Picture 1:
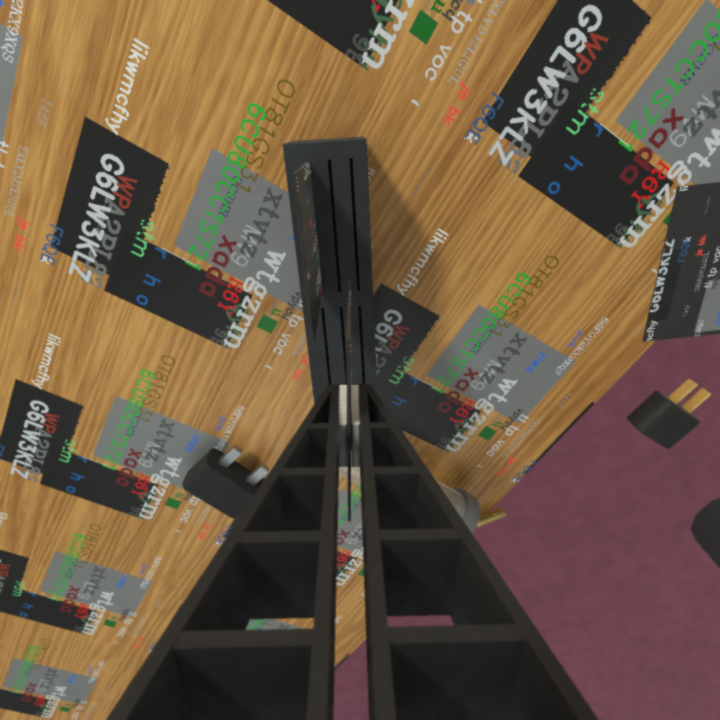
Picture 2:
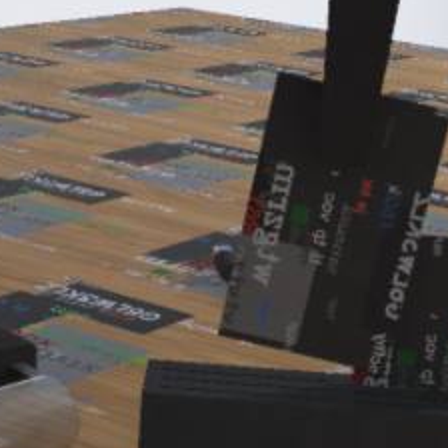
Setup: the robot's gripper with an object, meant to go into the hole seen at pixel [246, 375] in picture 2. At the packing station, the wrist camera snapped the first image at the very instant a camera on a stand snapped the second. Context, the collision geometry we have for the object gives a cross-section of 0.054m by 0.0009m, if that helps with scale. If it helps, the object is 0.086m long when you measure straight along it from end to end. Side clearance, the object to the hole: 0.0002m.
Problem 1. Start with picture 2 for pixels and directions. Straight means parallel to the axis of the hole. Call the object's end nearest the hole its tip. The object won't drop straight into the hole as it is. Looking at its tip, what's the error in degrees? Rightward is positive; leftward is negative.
-8°
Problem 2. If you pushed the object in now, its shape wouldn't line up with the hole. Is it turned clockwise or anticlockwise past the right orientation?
It's turned clockwise past it.
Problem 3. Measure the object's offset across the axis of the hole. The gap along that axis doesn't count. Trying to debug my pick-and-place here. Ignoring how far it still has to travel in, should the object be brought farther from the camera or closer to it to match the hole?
Farther
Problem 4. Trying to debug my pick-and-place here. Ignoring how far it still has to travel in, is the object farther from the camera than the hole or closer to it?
Closer
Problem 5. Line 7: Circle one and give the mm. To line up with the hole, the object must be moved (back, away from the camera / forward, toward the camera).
Back, away from the camera, 11.3 mm
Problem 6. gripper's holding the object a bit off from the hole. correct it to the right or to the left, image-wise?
to the left
